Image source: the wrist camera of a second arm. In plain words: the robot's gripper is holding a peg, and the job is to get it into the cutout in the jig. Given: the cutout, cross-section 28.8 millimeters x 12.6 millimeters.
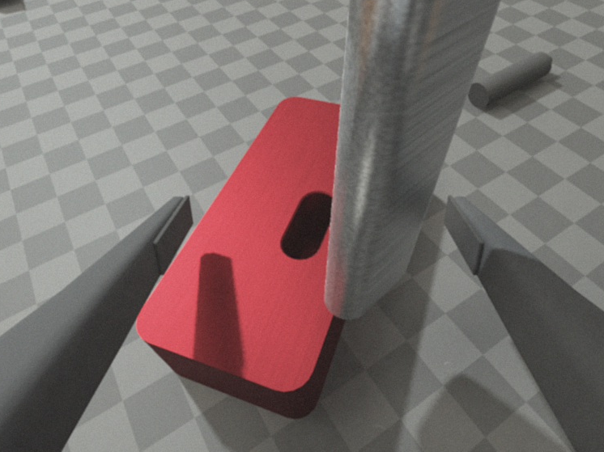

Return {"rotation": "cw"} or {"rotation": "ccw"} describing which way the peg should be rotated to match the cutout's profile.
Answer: {"rotation": "ccw"}
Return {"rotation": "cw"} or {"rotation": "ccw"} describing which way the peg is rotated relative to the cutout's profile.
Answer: {"rotation": "cw"}
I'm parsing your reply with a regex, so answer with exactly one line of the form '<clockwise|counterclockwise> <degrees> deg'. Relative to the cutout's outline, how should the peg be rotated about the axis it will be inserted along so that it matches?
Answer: counterclockwise 26 deg
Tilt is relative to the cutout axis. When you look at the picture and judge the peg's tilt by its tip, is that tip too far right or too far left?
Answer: The tip is too far left.
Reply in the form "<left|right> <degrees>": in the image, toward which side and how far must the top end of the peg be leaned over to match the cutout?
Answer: left 4
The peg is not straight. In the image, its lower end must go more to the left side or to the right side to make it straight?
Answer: right
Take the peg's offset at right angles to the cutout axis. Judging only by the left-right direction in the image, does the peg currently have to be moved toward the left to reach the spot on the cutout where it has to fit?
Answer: Yes
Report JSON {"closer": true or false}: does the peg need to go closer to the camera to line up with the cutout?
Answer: {"closer": false}
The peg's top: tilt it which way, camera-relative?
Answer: Toward the camera.
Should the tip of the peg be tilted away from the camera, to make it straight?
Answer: Yes
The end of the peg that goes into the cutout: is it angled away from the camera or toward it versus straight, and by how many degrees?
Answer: Toward the camera, 2°
